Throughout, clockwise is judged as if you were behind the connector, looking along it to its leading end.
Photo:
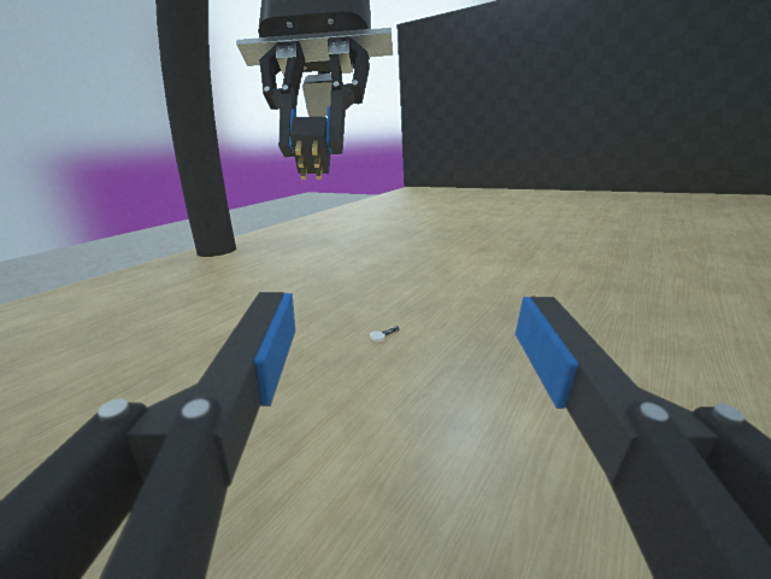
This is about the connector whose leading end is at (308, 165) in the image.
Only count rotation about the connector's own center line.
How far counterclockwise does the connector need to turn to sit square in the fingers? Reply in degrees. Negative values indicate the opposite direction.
-6
